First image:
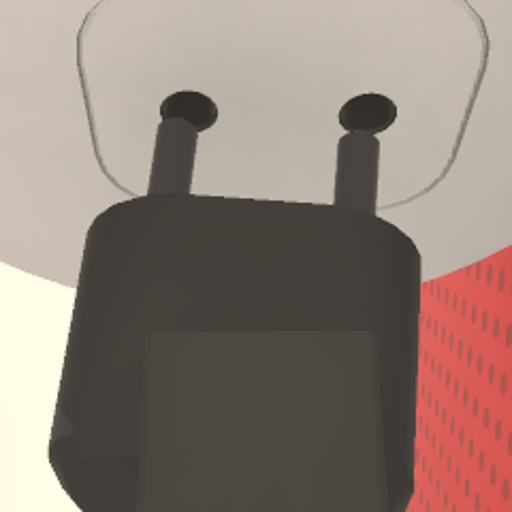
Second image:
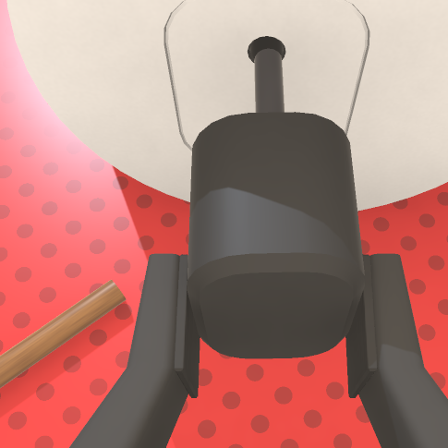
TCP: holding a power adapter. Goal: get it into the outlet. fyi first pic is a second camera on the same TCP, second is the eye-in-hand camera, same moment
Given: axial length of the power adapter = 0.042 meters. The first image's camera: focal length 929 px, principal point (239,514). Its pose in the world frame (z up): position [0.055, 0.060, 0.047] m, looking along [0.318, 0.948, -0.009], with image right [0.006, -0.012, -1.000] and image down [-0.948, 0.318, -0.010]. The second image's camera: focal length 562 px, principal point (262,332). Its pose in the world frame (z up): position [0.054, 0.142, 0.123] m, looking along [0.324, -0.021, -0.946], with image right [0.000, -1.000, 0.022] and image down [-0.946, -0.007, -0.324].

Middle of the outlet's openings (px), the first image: (278,113)
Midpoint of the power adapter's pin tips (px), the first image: (268,135)
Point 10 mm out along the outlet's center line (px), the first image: (279,192)
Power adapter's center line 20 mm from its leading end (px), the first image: (250,299)
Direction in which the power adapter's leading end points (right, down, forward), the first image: [0.09, -0.94, 0.34]
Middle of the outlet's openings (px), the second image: (265,94)
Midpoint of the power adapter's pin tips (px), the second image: (267,104)
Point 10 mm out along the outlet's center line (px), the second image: (265,141)
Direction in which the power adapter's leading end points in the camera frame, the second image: [-0.02, -0.91, 0.41]
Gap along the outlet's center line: 3 mm
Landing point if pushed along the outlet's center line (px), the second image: (267,89)
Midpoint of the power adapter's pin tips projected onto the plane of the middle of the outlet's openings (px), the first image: (268,110)
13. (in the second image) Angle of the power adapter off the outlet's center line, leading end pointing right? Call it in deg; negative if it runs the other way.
-1
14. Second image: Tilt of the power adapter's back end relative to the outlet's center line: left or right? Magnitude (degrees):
Right, 1°
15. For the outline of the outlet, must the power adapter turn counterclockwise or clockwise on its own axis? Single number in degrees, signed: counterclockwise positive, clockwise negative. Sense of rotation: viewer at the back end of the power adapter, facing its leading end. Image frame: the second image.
-1
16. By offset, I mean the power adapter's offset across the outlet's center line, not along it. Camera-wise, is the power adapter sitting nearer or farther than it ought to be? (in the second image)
nearer
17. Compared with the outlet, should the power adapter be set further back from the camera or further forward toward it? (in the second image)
Further back
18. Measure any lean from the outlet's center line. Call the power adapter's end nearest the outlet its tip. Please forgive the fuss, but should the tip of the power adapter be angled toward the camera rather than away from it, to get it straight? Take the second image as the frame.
Yes
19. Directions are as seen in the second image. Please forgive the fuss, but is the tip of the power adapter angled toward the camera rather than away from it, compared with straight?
No
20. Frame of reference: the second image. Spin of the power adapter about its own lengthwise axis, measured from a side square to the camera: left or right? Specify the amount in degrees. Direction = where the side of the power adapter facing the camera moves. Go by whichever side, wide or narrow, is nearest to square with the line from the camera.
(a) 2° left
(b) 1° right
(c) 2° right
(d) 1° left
c
